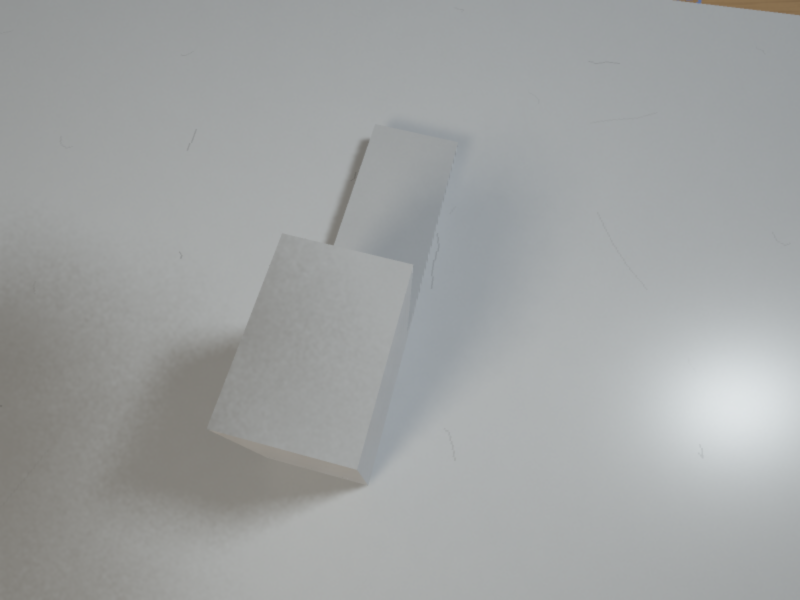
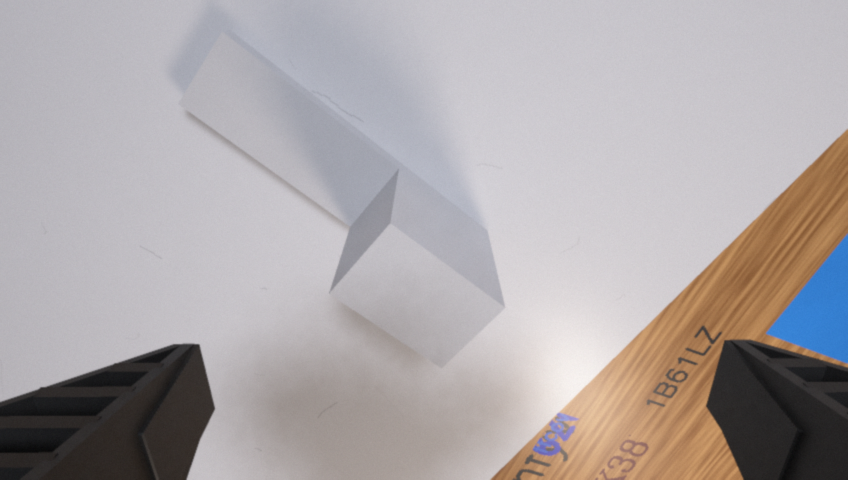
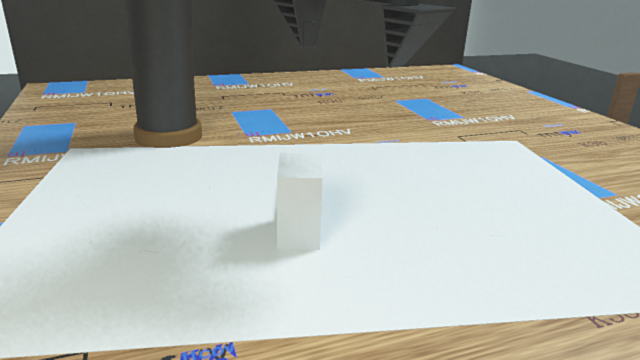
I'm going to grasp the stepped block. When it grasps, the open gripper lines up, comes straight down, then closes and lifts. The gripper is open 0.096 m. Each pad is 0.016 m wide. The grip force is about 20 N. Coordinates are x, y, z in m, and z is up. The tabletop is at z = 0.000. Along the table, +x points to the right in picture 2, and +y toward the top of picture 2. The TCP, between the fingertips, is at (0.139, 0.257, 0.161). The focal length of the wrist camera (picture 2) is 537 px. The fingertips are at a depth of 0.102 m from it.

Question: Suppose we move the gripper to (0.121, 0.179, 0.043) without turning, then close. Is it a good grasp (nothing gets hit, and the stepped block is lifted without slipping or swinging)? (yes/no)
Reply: no
